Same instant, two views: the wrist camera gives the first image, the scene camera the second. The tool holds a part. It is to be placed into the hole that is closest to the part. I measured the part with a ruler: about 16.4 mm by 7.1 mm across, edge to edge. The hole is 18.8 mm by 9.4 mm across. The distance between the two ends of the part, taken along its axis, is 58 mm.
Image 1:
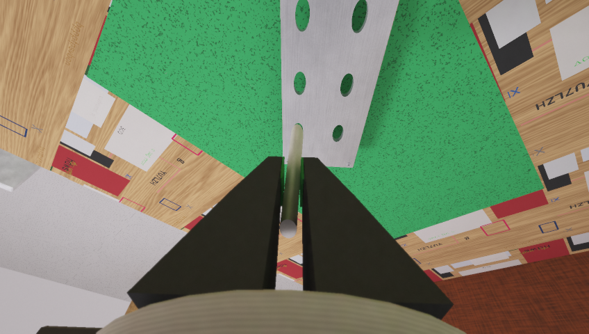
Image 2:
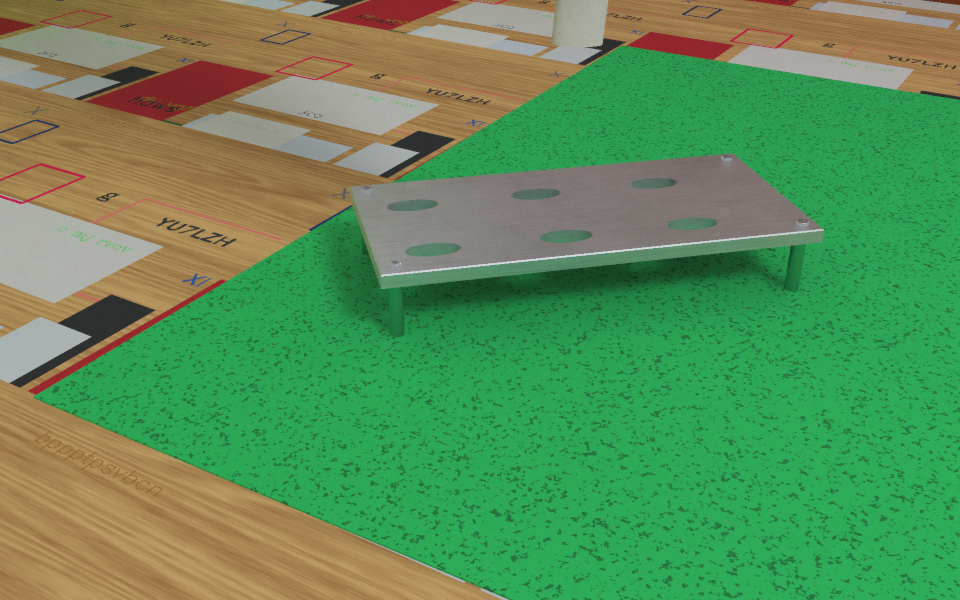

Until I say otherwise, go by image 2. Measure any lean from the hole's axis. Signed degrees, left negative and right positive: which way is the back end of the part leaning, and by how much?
+4°
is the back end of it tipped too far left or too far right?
right
